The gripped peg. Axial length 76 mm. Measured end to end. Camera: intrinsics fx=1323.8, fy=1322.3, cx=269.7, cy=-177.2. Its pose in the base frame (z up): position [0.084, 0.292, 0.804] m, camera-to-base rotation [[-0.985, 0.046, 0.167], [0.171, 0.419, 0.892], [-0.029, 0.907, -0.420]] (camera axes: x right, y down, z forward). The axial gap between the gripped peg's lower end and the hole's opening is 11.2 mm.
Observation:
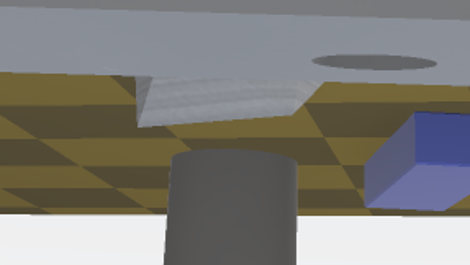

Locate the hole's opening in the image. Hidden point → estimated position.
(374, 62)

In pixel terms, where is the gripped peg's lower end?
(234, 161)

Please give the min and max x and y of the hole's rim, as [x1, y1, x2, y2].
[312, 54, 436, 70]

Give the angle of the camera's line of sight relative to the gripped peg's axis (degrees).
66°

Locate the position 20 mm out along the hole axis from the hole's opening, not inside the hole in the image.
(375, 257)

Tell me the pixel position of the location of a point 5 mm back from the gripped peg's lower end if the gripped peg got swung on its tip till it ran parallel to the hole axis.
(232, 211)

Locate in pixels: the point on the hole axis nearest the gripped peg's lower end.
(374, 168)

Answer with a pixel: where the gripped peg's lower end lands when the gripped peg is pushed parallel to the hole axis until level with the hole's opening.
(238, 53)

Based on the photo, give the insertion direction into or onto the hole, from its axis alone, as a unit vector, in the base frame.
[0.00, 0.00, -1.00]

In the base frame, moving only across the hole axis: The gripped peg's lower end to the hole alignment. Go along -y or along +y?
+y

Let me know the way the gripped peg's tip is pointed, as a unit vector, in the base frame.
[0.05, 0.23, -0.97]

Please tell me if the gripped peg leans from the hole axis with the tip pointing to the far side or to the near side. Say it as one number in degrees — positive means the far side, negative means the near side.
14

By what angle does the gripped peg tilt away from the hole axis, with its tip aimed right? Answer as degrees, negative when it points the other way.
-1

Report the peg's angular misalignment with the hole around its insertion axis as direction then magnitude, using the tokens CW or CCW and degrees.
CW 2

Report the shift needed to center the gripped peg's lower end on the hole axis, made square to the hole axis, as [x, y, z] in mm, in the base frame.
[-13.9, 4.5, 0.0]

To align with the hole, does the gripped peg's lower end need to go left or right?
right

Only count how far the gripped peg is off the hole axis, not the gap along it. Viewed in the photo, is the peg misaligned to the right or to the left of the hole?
Left

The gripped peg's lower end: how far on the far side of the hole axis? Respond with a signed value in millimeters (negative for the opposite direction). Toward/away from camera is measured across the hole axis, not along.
-2

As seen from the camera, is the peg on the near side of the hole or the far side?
near
